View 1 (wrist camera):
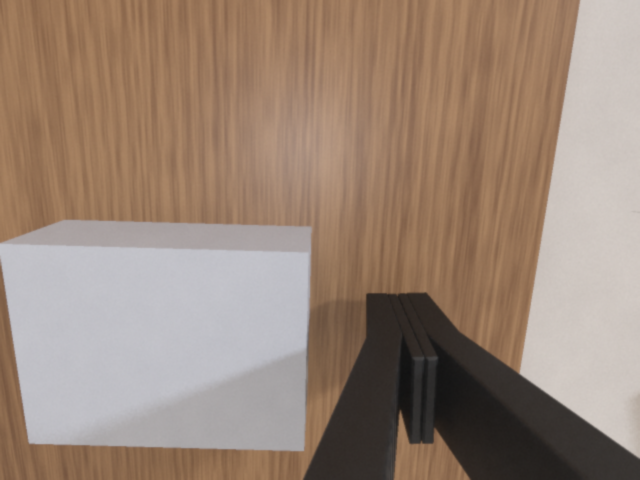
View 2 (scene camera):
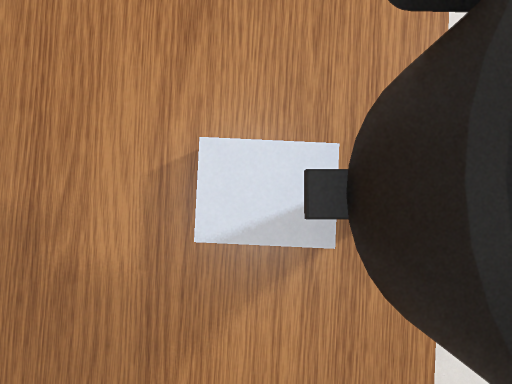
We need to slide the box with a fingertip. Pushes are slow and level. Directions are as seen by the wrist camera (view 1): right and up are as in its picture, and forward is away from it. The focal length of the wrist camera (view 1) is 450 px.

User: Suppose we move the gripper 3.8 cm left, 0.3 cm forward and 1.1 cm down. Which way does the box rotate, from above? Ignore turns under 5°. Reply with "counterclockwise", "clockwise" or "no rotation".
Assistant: clockwise

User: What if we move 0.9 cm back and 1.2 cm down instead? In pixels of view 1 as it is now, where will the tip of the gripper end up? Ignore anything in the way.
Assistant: [401, 380]
